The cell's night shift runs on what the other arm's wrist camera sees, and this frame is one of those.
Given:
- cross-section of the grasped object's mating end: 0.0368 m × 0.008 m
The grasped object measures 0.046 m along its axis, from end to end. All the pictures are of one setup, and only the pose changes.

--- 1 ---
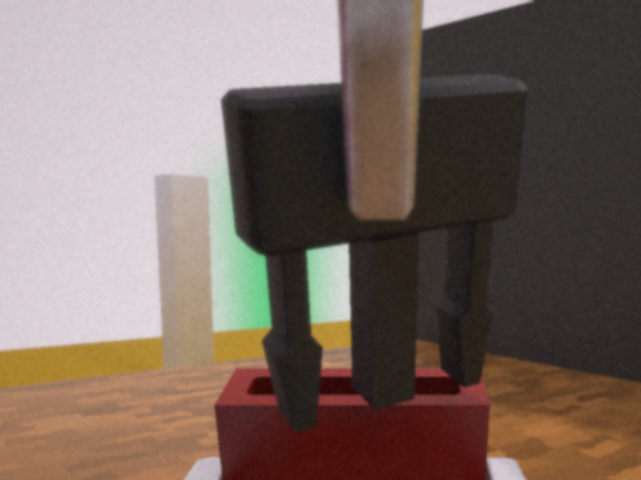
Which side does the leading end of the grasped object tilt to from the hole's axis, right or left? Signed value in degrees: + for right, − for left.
0

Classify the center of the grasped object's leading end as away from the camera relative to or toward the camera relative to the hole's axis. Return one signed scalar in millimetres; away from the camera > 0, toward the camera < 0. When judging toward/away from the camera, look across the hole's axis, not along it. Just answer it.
-12.3

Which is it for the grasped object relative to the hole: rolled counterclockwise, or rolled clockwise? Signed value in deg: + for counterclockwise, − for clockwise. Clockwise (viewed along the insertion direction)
27

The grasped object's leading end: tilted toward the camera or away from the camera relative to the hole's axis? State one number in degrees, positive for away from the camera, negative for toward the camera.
9

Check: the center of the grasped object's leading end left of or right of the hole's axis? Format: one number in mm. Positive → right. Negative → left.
4.8

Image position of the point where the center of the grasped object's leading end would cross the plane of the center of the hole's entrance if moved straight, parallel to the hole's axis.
x=383, y=413

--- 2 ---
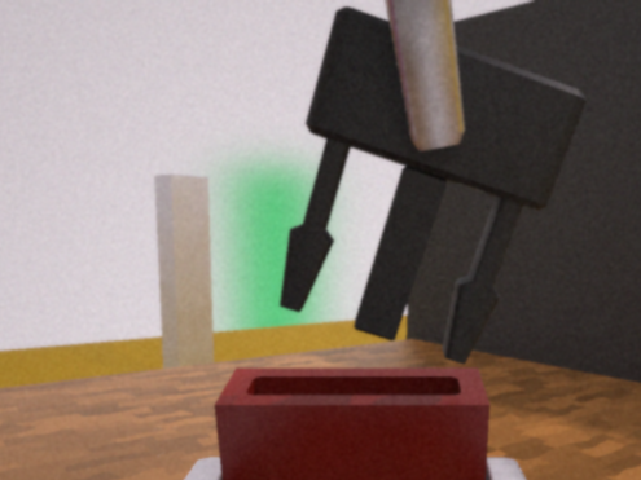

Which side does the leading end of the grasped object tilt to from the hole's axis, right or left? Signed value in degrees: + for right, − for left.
-18

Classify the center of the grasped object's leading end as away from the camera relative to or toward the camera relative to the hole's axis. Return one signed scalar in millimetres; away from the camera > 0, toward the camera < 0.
-0.2

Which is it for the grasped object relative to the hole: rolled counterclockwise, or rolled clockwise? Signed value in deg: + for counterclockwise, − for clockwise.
0

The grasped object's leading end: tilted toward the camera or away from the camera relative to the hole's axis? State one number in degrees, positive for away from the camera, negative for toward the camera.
-5

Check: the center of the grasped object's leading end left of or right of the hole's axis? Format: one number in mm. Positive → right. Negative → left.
3.5

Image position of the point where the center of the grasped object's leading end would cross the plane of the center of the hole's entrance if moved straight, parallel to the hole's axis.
x=374, y=385

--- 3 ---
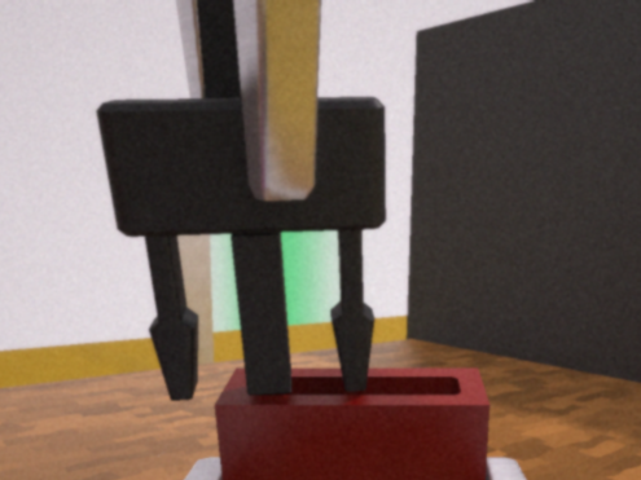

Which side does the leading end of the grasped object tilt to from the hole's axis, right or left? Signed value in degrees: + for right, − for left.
1

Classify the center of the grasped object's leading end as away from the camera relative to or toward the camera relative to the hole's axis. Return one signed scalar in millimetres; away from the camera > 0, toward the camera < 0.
-1.2

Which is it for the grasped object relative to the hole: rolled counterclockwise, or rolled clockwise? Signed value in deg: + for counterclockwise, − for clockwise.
7

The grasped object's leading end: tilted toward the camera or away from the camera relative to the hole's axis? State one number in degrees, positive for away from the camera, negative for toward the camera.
4

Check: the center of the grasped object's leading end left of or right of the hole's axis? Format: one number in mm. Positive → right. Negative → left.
-14.9

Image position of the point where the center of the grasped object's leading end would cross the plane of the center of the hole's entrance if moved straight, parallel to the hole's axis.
x=270, y=391

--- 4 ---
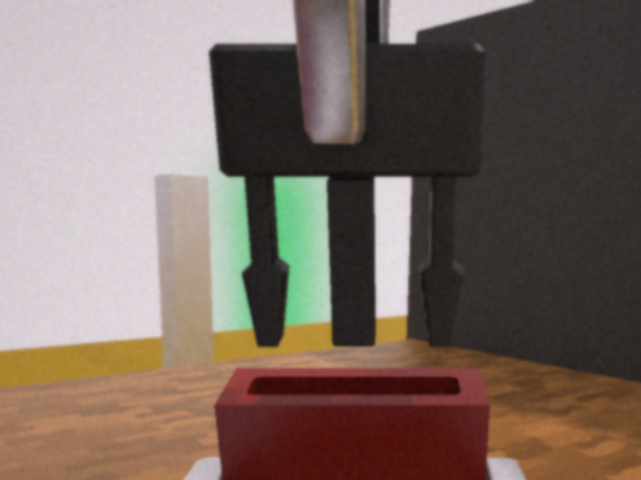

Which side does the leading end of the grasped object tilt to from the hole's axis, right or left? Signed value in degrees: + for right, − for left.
0

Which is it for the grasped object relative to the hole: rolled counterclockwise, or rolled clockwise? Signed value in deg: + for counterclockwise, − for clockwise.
0

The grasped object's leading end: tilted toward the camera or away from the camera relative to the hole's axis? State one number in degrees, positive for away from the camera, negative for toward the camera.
0

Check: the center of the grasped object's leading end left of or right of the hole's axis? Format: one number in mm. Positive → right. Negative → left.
0.2

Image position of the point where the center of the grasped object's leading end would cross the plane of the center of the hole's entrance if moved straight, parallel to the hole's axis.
x=355, y=385

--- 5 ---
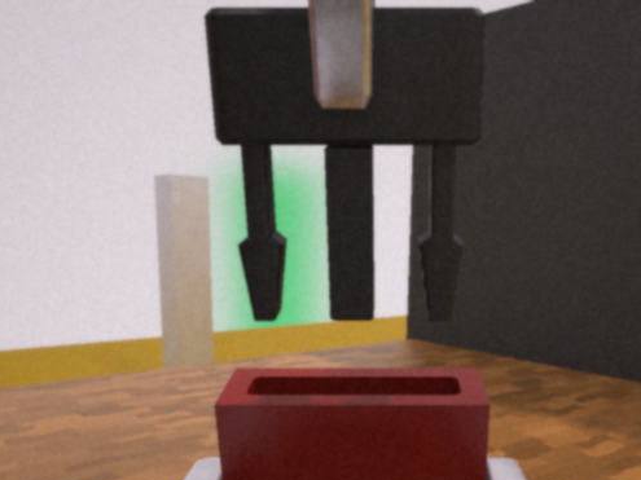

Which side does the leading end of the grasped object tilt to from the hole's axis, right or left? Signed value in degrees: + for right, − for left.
0

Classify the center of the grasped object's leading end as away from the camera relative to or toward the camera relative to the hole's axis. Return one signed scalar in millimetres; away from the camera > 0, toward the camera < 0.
0.0

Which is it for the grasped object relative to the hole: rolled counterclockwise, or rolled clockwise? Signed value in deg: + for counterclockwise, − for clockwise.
0

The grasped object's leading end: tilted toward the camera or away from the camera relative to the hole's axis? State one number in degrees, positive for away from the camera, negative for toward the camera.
0

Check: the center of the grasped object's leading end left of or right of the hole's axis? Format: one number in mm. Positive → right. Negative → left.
0.0

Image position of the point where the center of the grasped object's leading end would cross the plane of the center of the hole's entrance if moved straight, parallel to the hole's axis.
x=354, y=385

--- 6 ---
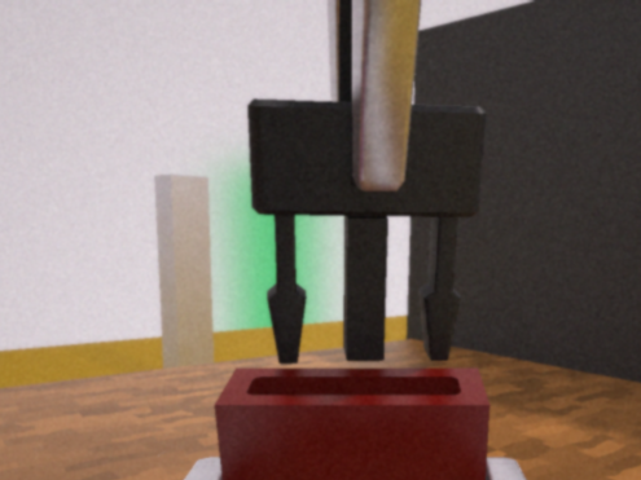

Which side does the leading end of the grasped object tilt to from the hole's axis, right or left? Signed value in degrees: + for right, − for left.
-2

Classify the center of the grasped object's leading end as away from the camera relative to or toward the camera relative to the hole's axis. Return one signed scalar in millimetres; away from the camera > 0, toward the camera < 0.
14.2

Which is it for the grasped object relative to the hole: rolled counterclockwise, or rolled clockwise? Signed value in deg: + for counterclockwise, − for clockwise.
8

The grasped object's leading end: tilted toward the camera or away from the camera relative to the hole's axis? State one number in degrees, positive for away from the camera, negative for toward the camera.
1

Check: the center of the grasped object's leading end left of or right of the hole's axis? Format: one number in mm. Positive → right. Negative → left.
1.7

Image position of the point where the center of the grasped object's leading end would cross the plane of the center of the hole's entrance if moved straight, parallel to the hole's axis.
x=363, y=358

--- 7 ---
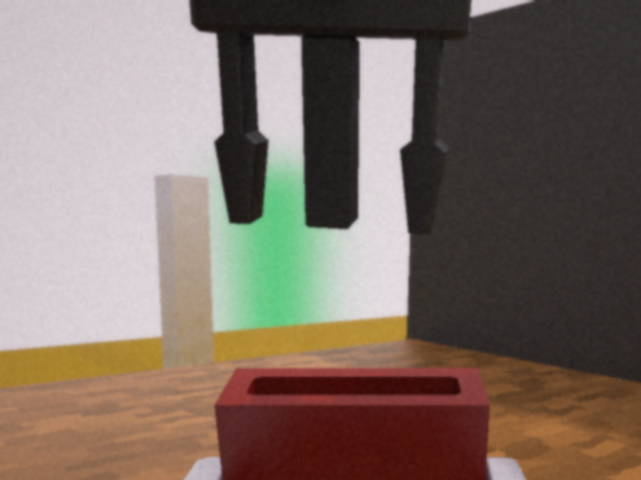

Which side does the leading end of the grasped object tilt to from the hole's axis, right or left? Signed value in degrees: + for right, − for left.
-2

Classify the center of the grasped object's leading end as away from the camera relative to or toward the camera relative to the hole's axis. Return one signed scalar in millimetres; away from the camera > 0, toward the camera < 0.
1.0

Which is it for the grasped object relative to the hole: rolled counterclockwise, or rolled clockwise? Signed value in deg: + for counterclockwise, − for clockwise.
-7

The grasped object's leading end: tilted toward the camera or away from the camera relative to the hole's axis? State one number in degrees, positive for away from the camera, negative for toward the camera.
3

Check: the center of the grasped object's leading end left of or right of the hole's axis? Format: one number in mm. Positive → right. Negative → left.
-3.1

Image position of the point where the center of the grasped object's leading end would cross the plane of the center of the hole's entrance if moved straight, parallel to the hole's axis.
x=337, y=383

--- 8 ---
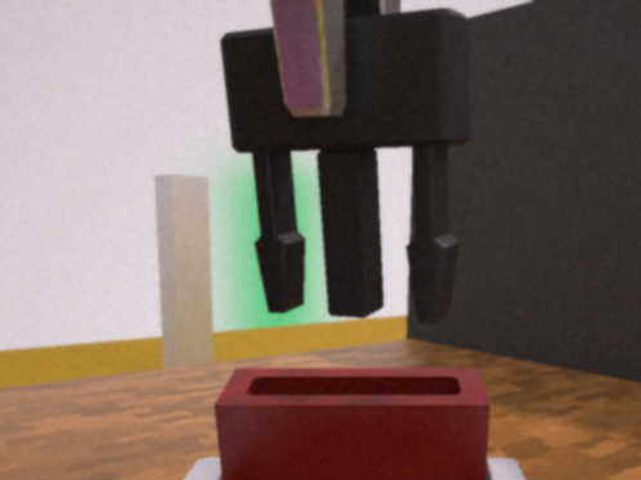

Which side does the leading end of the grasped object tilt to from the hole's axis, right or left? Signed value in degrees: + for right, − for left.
2

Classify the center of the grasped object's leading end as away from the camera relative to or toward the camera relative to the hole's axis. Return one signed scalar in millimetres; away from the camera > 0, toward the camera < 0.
4.9

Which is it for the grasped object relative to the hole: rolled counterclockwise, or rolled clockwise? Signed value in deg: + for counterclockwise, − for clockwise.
-23

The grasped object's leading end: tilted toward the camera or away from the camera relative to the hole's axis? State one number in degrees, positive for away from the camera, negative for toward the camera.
-2

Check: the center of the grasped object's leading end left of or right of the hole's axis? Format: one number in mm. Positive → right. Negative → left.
0.6

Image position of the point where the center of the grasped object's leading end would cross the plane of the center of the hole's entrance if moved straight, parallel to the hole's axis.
x=358, y=375
